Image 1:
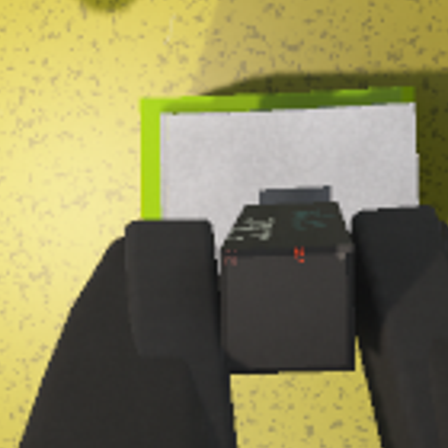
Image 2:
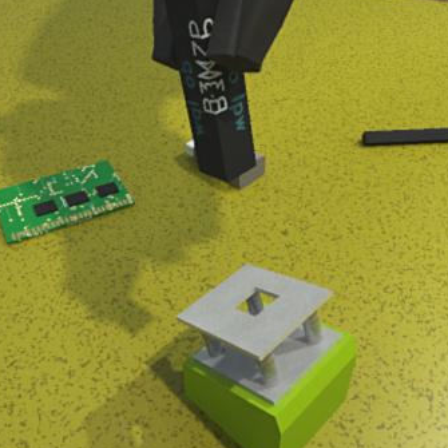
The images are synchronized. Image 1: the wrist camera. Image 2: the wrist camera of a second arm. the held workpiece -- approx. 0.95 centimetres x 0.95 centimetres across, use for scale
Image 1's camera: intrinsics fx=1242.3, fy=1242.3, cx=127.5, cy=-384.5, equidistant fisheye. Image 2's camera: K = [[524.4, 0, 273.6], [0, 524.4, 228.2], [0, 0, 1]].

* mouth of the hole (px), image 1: [296, 224]
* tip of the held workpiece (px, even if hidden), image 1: [292, 247]
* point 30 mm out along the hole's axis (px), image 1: [342, 246]
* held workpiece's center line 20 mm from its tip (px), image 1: [290, 272]
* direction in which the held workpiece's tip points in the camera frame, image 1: [0.14, 0.38, 0.91]
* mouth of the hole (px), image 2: [255, 301]
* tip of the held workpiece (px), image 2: [228, 170]
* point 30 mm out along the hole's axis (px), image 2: [226, 208]
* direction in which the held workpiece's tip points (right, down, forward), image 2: [0.10, 0.82, 0.57]
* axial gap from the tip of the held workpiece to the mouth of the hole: 42.3 mm
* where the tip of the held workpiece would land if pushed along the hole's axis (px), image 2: [270, 312]
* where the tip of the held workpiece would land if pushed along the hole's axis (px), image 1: [239, 214]
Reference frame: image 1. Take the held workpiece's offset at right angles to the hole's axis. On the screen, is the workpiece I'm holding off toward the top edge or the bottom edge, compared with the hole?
top
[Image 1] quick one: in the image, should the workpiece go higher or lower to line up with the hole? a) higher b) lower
b
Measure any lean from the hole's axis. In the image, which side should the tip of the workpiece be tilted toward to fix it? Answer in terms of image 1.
Left
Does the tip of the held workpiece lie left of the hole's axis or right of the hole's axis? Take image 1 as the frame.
left
